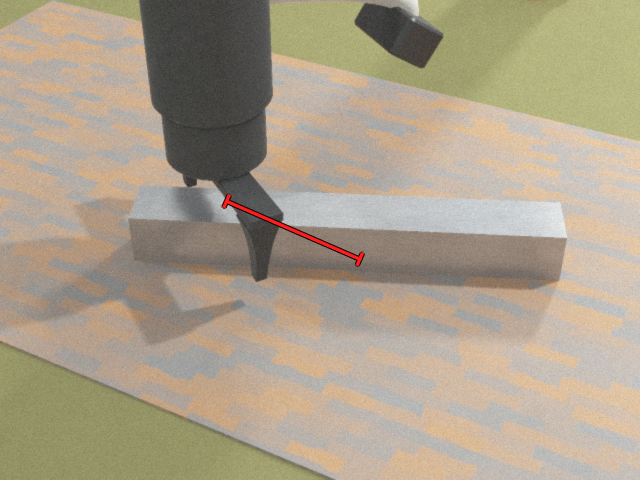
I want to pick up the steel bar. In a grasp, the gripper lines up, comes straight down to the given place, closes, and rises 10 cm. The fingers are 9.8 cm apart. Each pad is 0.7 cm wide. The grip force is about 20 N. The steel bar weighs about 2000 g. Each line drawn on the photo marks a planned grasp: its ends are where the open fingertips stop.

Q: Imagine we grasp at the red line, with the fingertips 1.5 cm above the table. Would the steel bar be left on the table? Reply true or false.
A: true
